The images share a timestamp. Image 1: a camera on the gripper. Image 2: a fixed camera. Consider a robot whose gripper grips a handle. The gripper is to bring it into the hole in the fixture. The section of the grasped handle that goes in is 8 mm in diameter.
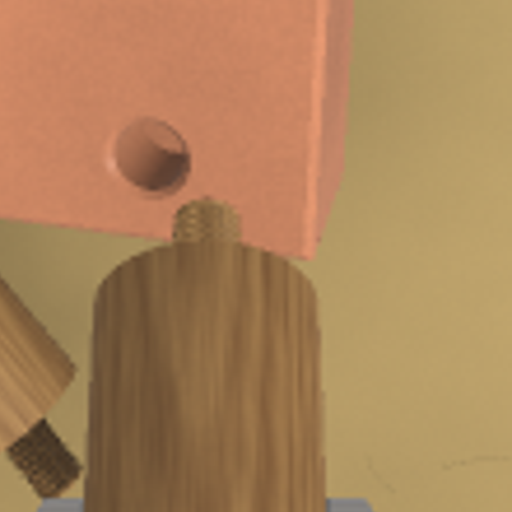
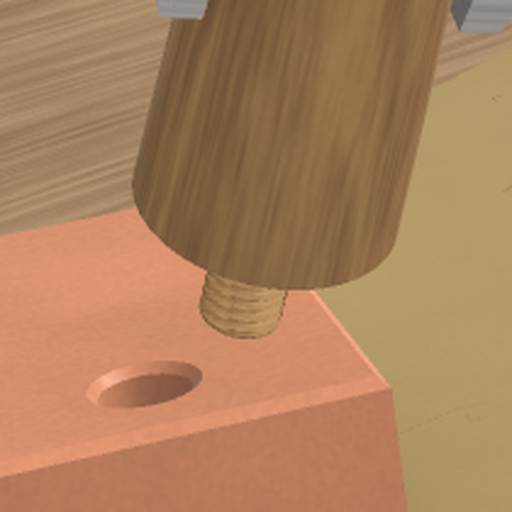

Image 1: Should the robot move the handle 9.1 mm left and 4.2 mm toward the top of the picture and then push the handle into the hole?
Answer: No. Tilt the handle's tail end 12 degrees left and 23 degrees toward the top of the picture, pivoting on its tip. Then make that move, and push it straight in.
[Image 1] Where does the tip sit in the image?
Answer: (206, 219)
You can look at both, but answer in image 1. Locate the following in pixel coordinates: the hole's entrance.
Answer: (147, 158)
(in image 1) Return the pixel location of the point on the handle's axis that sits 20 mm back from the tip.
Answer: (206, 366)
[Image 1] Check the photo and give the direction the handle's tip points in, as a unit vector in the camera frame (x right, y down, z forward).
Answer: [-0.01, -0.66, 0.75]
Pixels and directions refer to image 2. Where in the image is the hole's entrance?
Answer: (144, 384)
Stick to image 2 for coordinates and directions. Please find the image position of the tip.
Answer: (239, 312)
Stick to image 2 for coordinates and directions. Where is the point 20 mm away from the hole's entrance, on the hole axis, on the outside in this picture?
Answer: (113, 181)
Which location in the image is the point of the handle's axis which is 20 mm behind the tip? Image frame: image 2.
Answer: (281, 141)
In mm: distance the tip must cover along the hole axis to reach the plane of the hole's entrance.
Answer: 6.4 mm
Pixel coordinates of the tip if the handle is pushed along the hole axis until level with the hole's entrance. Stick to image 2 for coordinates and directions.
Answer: (248, 376)
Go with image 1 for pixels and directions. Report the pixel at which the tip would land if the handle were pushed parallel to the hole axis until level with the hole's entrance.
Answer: (219, 196)
